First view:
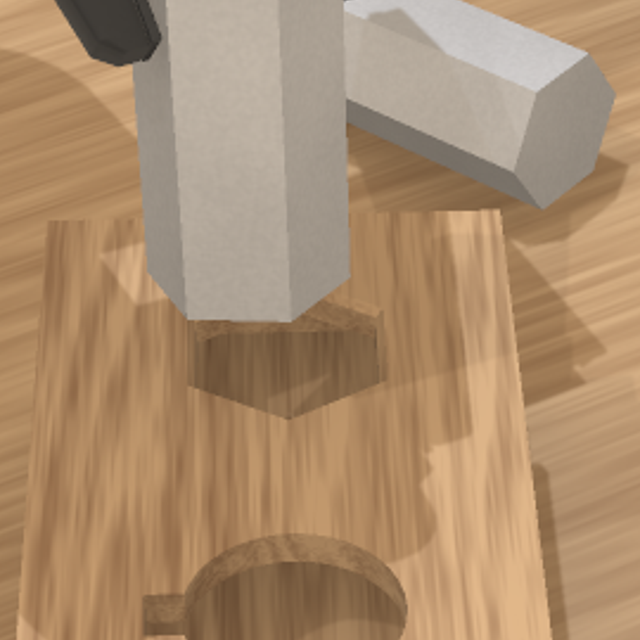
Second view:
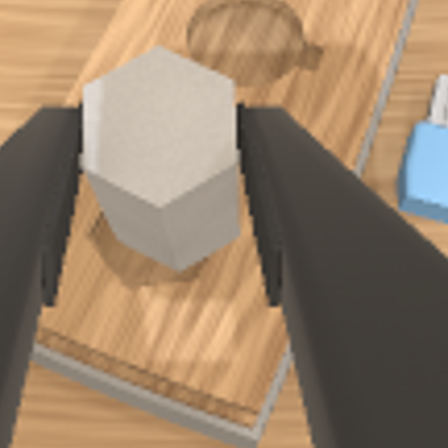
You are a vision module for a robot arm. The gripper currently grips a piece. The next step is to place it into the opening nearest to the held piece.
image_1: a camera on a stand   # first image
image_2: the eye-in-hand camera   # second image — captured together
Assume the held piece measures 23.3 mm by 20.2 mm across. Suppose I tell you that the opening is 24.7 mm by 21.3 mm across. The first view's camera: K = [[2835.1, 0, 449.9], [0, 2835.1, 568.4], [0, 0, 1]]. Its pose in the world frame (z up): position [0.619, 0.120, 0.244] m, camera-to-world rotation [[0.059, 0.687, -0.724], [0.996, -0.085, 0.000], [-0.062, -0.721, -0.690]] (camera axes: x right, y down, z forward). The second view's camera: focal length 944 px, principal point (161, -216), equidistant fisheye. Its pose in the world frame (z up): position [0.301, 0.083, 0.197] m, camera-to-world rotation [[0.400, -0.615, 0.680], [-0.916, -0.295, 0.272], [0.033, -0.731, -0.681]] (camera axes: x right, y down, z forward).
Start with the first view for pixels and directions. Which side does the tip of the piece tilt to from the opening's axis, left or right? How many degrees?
0°

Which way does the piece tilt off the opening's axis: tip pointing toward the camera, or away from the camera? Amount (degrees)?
toward, 7°

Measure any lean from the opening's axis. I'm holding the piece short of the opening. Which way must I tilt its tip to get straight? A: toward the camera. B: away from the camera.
B

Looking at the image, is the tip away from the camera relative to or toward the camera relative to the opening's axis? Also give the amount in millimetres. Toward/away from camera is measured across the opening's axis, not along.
toward, 0.5 mm

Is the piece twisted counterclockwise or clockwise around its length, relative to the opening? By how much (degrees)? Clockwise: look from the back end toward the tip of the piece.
counterclockwise, 24°

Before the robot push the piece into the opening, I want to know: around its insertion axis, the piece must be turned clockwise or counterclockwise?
Clockwise
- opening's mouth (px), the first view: (286, 346)
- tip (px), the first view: (248, 274)
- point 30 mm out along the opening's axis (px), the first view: (279, 133)
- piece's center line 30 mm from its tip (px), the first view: (236, 34)
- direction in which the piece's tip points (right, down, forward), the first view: [0.00, 0.81, 0.59]
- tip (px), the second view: (178, 206)
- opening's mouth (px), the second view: (157, 225)
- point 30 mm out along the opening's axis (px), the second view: (149, 152)
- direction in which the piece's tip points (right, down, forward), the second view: [0.08, 0.67, 0.74]
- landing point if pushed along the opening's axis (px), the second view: (179, 230)
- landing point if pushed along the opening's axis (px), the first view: (252, 350)
